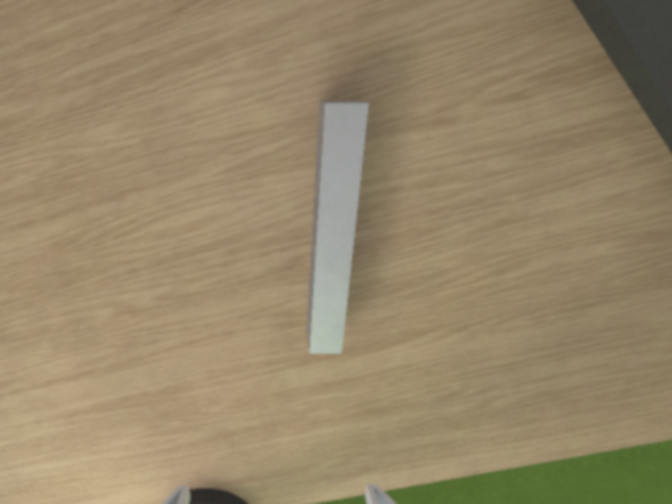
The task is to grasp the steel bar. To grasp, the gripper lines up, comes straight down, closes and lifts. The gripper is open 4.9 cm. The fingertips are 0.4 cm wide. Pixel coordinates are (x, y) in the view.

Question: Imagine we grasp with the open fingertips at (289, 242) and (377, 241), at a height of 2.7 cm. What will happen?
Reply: It's held firmly, and lifts cleanly.
